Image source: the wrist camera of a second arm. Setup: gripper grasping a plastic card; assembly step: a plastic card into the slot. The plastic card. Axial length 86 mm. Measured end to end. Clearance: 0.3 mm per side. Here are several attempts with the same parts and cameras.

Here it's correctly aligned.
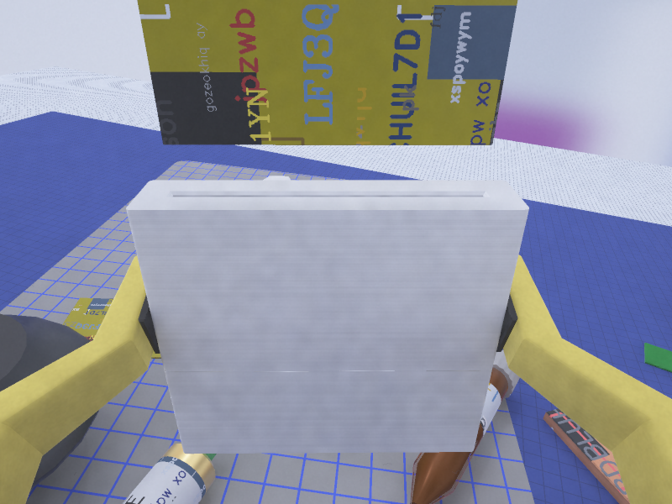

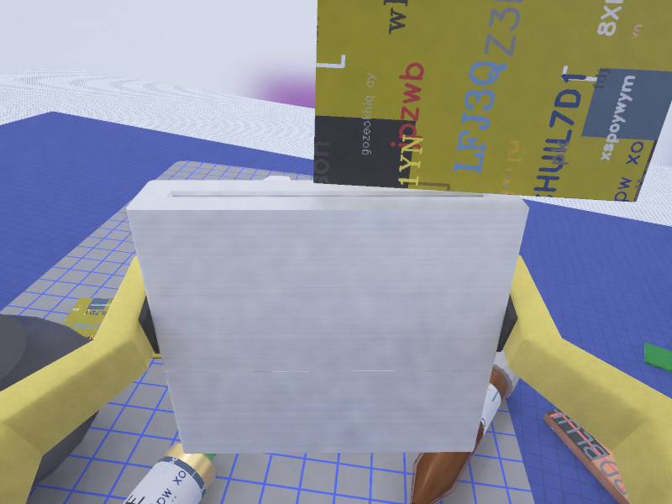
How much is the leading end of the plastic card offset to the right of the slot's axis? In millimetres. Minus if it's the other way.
+24.4

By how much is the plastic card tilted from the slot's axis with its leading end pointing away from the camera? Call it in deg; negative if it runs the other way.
-3
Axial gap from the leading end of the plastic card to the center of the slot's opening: 1.3 mm

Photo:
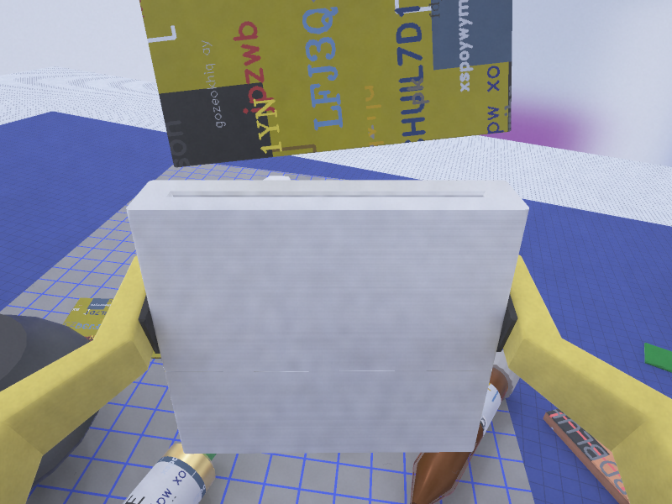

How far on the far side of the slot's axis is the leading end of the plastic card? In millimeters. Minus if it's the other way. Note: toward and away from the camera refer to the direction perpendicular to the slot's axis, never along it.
-2.5

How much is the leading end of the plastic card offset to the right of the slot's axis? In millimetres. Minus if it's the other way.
+2.0

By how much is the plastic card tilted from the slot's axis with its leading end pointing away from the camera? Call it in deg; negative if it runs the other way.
-12
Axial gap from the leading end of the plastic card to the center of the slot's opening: 8.8 mm
